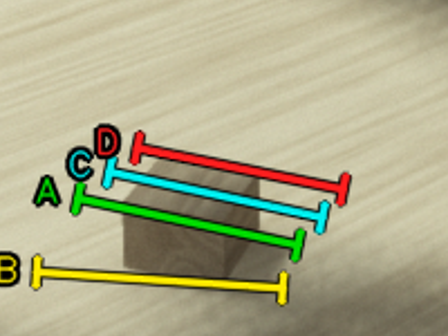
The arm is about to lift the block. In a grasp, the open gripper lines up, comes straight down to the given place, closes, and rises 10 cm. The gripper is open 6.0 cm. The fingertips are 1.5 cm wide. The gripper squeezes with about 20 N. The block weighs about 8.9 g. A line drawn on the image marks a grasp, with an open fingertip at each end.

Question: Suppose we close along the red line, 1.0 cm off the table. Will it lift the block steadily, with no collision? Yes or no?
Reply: No
